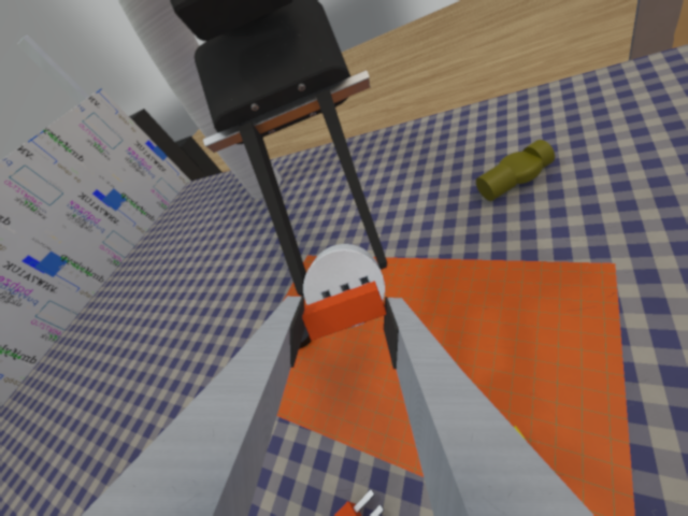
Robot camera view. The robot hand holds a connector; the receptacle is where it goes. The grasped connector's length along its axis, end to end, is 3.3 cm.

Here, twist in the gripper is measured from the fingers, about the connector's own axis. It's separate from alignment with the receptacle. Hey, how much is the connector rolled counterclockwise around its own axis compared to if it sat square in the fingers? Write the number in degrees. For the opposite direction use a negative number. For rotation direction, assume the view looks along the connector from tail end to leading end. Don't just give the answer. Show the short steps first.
Across its leading end, its midline runs from (322, 302) to (368, 285)
Square in the fingers, that would run from (320, 293) to (370, 294)
So it's rolled about 22° counterclockwise
So: 22

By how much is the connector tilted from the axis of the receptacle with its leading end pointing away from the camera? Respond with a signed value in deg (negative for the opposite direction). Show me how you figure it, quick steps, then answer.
If it were straight, the connector would be seen about 17° from end-on
It's seen about 17° from end-on
Its tail end leans 17 - 17 = 0°
So: 0

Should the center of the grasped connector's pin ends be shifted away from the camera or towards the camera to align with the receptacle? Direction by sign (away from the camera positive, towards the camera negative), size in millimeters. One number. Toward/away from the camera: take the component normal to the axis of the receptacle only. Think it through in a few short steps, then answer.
Leading end at (345, 294), receptacle at (345, 288)
Gap along the axis ≈ 8.6 mm
Pushed straight in, it lands at (345, 289)
Its miss has a component of 0.9 px away from the camera
Scale that way ≈ 1.66 px/mm
Offset = 0.9 / 1.66 = 0.5 mm
So: -0.5

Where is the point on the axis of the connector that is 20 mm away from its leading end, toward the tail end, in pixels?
(344, 305)

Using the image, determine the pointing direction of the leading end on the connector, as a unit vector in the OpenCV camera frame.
[0.03, -0.18, 0.98]
